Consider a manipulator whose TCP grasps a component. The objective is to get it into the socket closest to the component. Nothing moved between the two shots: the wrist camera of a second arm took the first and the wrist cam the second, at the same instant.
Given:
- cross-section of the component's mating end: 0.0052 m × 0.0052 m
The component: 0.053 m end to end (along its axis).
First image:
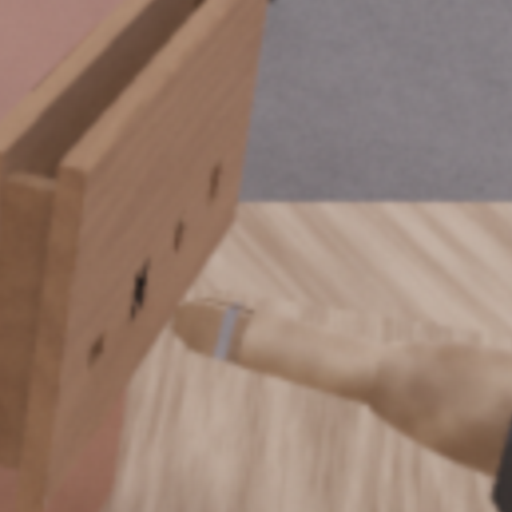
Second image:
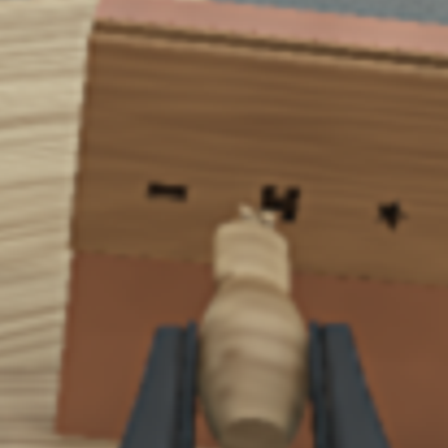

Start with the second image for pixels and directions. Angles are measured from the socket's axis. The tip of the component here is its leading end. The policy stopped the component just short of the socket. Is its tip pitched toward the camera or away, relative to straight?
Its tip is pitched toward the camera.

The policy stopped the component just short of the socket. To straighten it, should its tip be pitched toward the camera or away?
Its tip should be pitched away from the camera.

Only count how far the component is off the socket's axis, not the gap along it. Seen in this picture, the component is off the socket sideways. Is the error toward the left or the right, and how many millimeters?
Toward the left, 4.4 mm

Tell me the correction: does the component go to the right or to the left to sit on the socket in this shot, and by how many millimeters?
To the right, 4.4 millimeters

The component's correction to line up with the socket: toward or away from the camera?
Away

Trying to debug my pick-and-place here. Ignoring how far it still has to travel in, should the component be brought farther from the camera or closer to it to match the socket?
Farther

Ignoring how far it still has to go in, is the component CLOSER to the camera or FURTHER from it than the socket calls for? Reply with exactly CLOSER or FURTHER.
CLOSER
